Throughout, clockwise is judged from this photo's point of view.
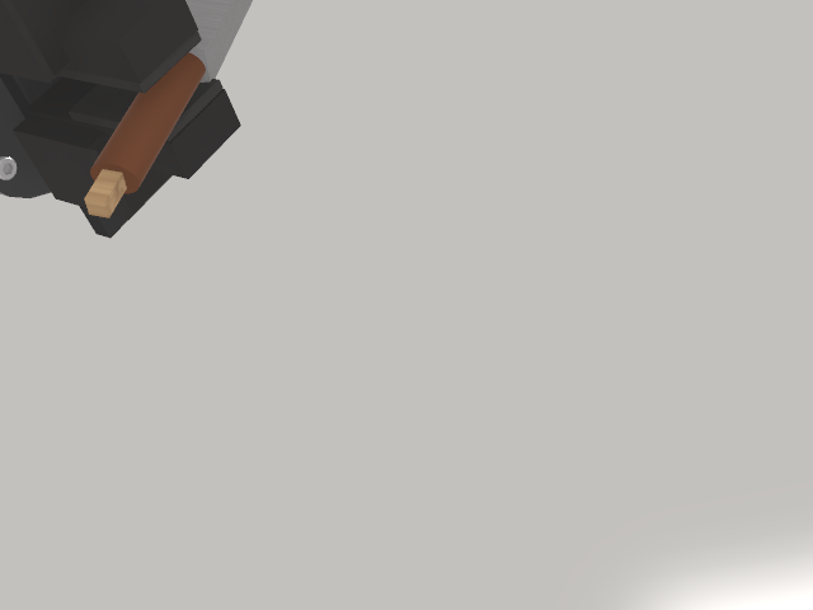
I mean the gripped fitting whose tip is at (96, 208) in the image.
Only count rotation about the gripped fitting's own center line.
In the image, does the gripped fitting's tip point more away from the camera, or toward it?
toward
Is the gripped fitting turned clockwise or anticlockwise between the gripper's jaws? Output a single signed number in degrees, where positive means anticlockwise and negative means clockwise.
-15
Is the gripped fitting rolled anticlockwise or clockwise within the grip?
clockwise
